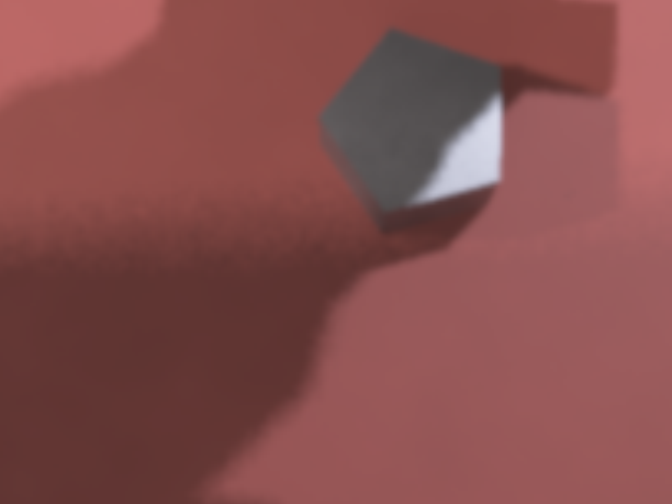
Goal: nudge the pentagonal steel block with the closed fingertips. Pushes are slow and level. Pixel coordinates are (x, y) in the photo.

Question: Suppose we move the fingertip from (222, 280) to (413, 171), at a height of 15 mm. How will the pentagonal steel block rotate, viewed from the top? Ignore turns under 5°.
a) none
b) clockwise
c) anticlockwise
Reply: c
